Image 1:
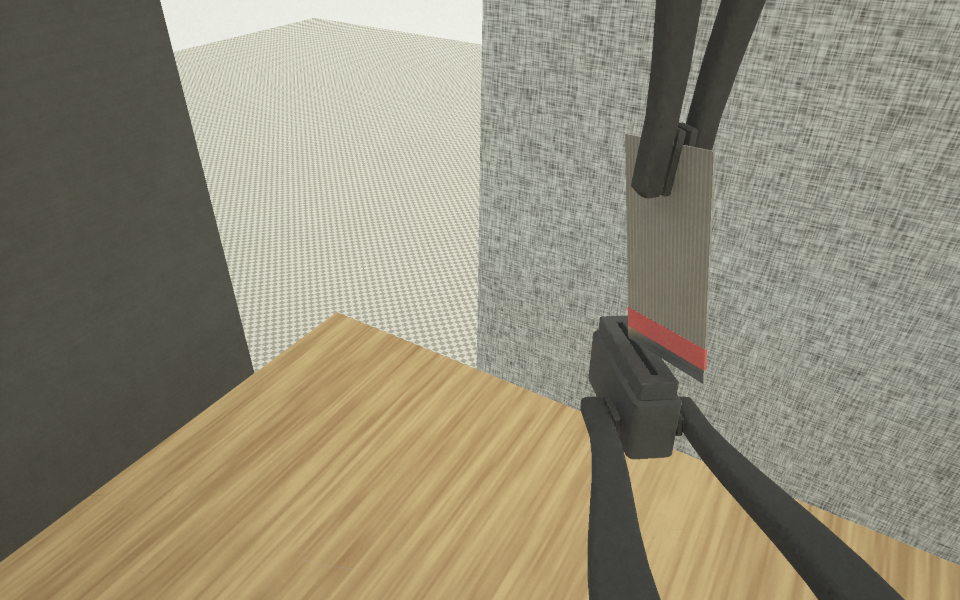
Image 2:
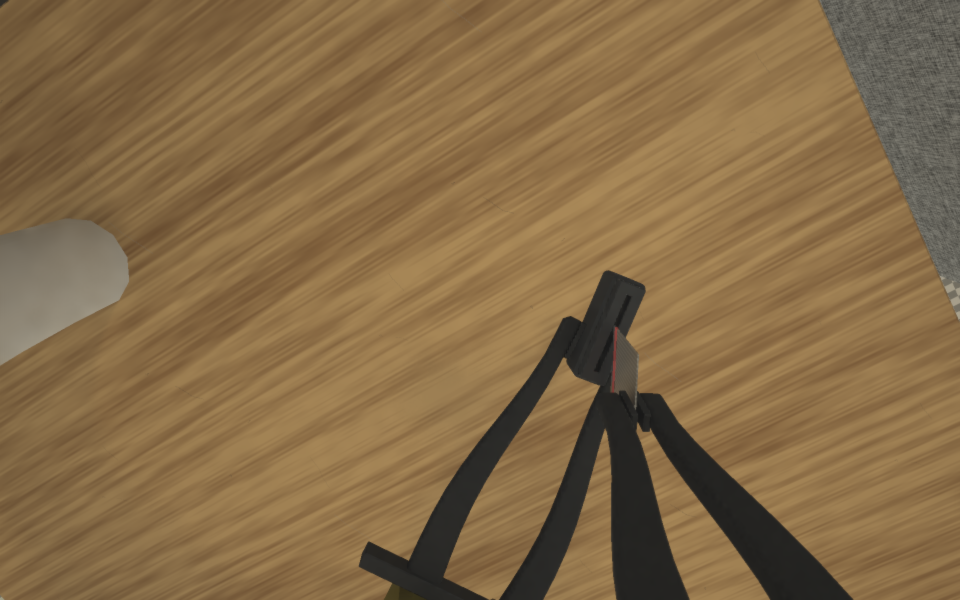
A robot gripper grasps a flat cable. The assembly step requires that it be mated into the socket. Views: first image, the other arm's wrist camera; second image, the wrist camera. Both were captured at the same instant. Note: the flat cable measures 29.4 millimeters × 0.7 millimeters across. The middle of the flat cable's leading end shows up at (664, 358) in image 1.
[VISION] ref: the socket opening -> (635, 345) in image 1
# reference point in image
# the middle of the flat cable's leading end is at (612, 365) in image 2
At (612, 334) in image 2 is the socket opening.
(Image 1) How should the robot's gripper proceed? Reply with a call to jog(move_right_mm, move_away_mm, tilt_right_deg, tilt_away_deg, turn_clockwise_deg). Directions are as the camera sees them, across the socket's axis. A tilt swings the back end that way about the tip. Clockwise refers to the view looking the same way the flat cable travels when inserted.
jog(-7.9, 7.9, 7, 3, 20)
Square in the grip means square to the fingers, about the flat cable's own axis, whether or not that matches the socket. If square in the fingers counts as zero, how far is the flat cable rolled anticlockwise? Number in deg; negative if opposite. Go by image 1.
0
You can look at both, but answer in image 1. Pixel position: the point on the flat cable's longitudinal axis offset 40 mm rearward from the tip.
(665, 217)
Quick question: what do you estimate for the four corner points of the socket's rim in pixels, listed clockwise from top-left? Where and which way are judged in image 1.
(616, 321), (622, 321), (658, 374), (651, 374)
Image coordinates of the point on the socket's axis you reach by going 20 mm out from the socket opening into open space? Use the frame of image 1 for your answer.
(645, 281)
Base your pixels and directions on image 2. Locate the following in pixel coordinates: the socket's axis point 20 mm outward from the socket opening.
(626, 346)
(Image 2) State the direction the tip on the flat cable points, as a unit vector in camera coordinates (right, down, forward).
[0.10, -0.10, 0.99]
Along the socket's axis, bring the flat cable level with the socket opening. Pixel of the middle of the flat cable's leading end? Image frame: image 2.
(611, 363)
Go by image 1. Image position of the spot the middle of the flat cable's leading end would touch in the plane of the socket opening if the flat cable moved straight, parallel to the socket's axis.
(663, 364)
